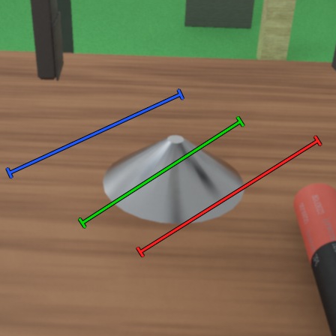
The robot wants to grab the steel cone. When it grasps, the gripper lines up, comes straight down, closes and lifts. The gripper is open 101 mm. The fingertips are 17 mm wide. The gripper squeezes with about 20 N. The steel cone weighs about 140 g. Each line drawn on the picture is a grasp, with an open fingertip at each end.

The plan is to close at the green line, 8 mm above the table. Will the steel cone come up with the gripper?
No.
